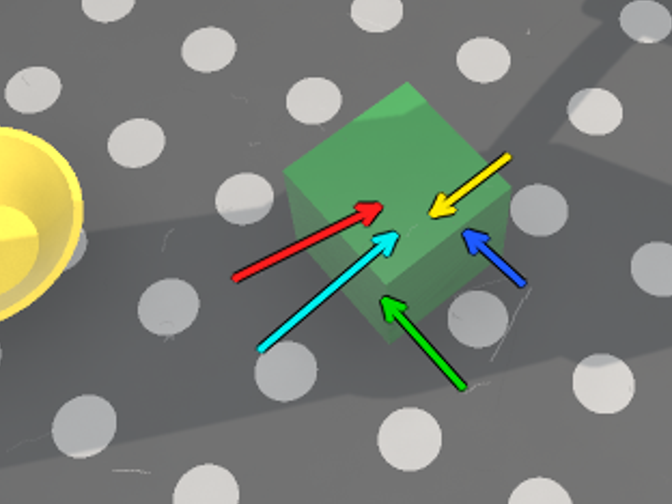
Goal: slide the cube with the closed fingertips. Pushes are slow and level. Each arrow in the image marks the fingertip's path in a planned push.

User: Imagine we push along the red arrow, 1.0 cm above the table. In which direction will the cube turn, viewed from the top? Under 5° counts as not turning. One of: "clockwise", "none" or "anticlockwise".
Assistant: clockwise
